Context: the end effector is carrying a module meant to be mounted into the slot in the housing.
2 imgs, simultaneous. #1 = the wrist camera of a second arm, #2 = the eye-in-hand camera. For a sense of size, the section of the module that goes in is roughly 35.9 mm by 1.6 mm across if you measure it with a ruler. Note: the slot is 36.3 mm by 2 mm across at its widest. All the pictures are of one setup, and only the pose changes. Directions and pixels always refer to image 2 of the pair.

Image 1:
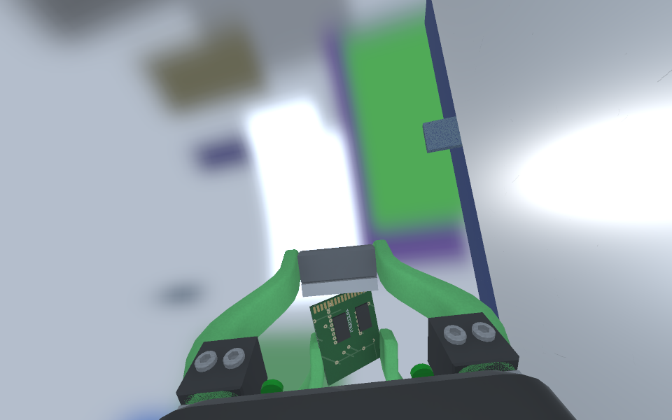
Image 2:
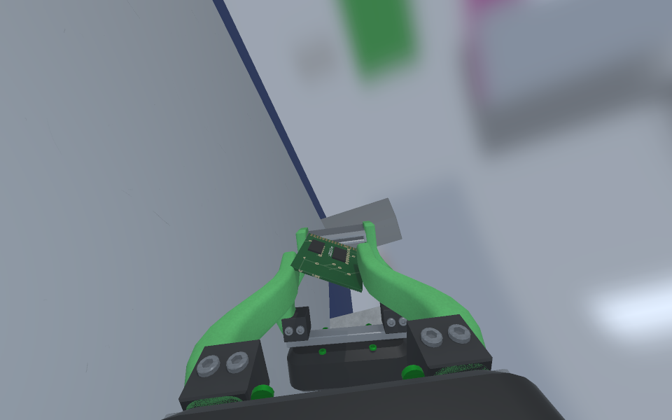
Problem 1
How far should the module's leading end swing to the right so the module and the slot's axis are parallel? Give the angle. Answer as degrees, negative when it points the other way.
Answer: -5
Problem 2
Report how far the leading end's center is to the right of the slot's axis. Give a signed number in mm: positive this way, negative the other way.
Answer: -0.1
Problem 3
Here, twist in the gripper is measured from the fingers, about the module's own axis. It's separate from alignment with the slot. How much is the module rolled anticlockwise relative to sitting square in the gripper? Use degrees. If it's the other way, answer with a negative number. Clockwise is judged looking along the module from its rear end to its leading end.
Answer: -23
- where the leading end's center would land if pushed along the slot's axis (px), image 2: [335, 241]

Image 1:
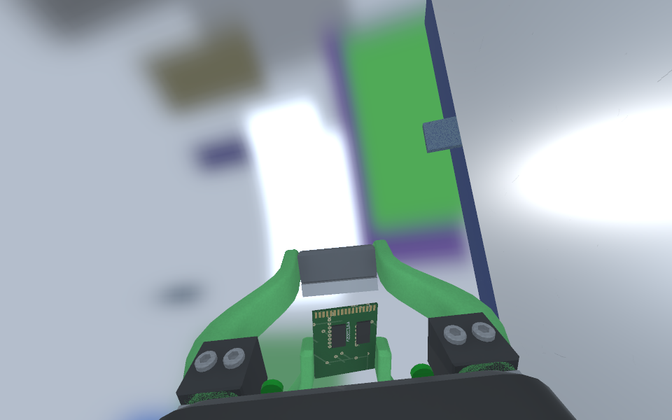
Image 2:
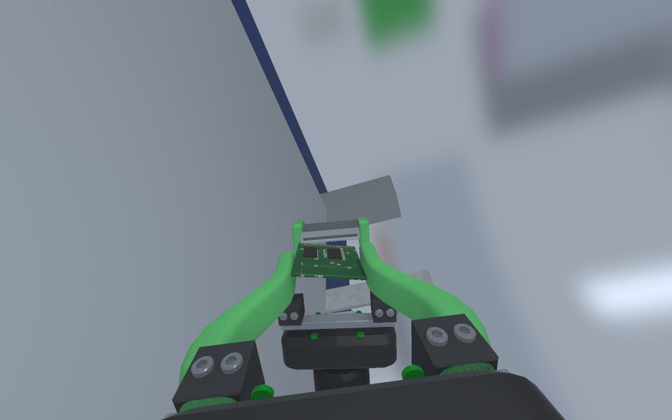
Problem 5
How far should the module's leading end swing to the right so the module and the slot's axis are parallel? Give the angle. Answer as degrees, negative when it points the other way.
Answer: +4
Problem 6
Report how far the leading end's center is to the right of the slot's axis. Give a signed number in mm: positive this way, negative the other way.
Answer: -1.6
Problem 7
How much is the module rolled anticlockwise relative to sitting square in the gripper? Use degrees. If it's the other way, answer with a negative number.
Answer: -11
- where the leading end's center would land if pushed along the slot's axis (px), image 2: [327, 240]

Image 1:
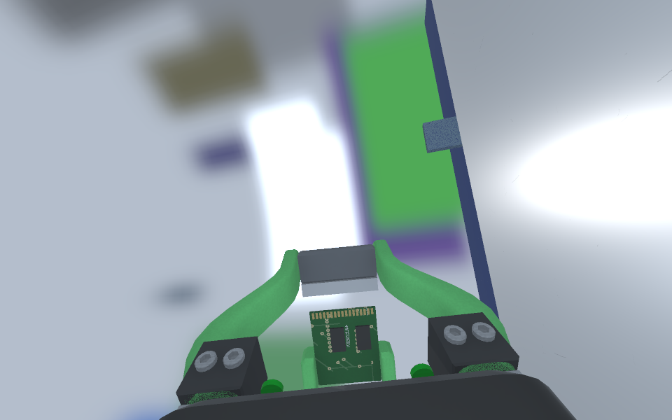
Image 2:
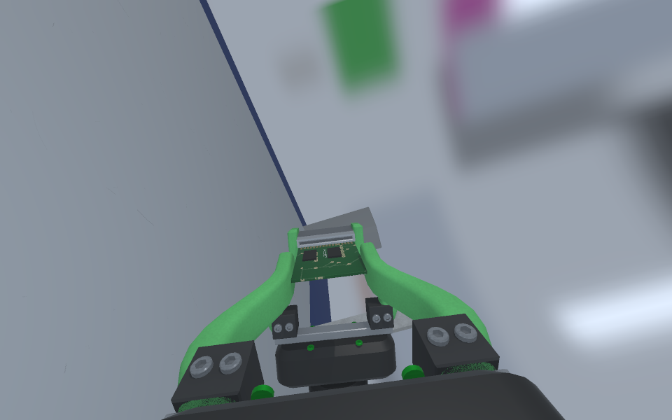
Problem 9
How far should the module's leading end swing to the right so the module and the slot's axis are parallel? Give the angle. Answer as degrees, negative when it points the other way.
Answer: 0
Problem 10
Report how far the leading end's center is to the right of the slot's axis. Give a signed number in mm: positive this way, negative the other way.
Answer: 0.0
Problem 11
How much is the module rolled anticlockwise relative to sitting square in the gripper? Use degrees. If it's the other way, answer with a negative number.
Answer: 0
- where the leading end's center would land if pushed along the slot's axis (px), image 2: [326, 240]
